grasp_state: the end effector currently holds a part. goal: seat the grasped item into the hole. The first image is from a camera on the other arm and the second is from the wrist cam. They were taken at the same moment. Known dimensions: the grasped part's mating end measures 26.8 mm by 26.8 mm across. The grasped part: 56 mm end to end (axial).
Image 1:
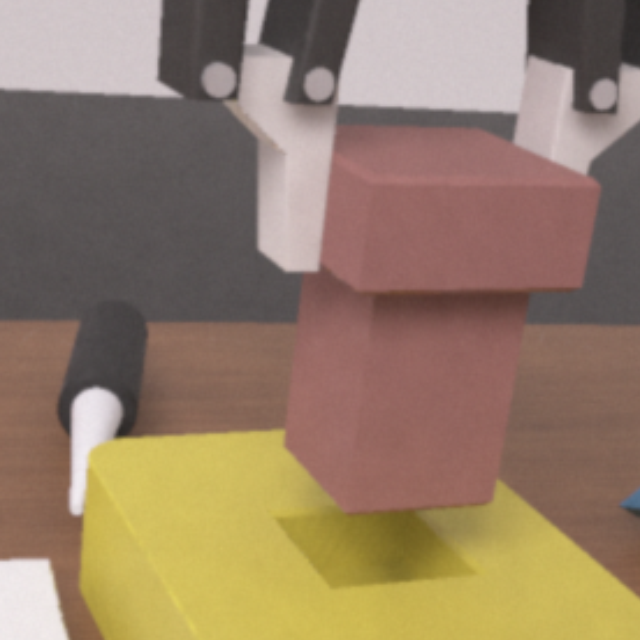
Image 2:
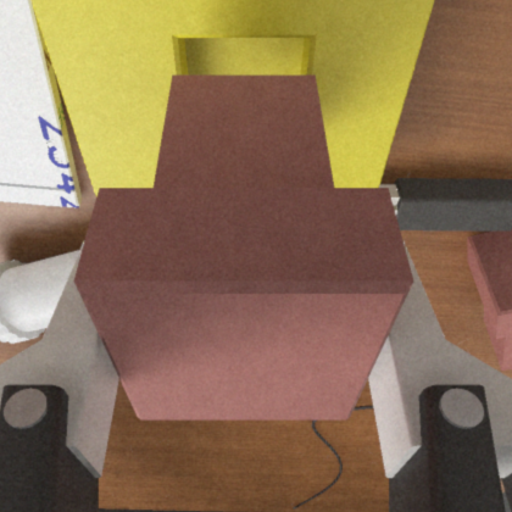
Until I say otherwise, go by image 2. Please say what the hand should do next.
It's lined up and straight, so guide it straight in.
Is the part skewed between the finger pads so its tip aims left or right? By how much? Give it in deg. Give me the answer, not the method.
0.0°
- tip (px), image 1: [384, 479]
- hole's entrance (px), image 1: [375, 541]
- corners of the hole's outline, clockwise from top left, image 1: [274, 512], [410, 502], [481, 571], [334, 585]
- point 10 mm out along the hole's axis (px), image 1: [382, 489]
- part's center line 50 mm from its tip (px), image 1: [426, 190]
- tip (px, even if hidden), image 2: [243, 135]
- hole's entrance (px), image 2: [244, 103]
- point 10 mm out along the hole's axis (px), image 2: [243, 129]
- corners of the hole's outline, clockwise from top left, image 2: [177, 40], [311, 40], [298, 155], [189, 155]
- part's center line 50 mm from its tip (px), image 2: [243, 333]
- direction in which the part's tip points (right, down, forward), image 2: [0.00, -0.82, 0.58]
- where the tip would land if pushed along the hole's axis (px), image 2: [243, 104]
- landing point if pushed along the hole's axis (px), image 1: [375, 541]
